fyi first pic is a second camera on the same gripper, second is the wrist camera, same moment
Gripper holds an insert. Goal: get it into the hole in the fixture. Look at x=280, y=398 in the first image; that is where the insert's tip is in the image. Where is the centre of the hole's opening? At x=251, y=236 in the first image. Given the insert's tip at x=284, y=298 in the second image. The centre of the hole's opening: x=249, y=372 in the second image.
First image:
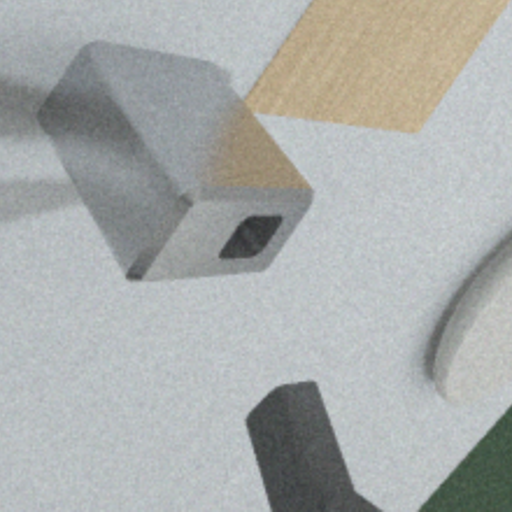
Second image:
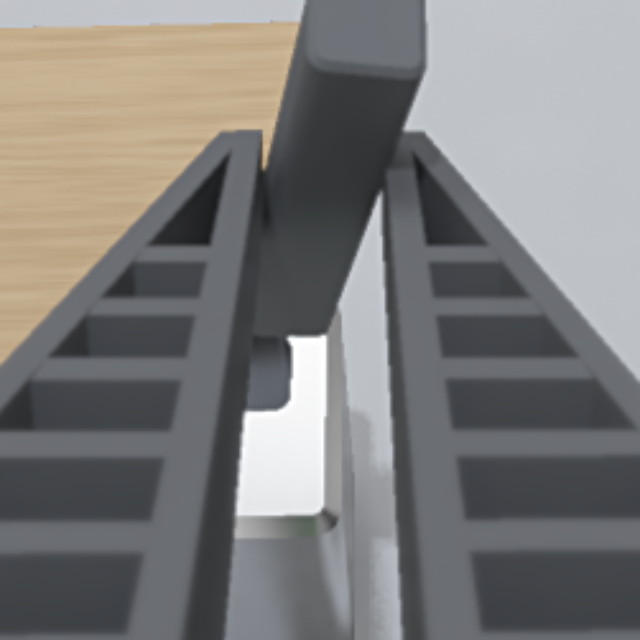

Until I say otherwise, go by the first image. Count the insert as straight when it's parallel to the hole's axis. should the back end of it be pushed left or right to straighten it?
right
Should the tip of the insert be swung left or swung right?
It should be swung left.
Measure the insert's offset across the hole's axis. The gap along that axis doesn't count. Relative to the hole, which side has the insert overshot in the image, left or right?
Left
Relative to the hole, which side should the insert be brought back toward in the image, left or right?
Right
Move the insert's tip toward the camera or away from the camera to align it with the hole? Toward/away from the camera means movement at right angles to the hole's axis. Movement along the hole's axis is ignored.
Away
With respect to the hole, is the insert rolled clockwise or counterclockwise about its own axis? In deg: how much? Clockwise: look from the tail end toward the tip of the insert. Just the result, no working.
0 degrees
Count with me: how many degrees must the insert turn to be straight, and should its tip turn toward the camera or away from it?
3 degrees, away from the camera.
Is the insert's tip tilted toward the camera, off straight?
Yes.
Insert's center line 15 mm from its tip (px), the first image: x=309, y=487
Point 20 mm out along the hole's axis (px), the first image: x=303, y=310
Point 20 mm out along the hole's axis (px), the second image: x=234, y=290
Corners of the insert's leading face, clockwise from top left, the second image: x=247, y=260, x=323, y=266, x=322, y=337, x=243, y=331
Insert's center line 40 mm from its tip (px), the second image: x=347, y=89
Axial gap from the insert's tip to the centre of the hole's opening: 0.032 m
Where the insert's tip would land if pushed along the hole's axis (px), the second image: x=302, y=432
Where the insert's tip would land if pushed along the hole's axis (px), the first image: x=197, y=267
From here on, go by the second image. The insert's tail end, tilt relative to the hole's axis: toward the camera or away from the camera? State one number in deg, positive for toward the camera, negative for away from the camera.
+7
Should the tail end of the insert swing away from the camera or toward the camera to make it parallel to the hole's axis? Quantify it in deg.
Away, 7 degrees
